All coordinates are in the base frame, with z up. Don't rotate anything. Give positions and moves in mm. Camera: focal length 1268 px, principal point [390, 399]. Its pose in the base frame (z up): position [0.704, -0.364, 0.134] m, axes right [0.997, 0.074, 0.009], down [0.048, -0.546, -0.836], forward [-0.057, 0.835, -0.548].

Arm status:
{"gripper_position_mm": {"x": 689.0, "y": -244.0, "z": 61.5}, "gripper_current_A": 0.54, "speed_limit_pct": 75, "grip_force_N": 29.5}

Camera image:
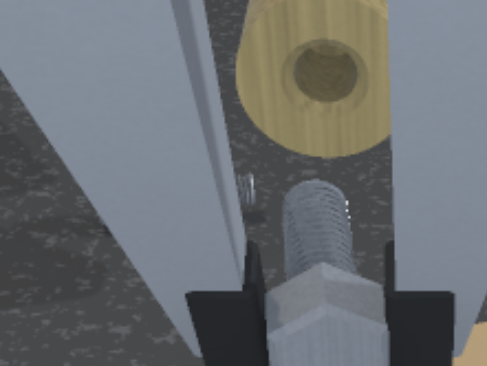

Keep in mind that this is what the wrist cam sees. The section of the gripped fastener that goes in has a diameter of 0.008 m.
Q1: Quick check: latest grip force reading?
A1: 29.5 N
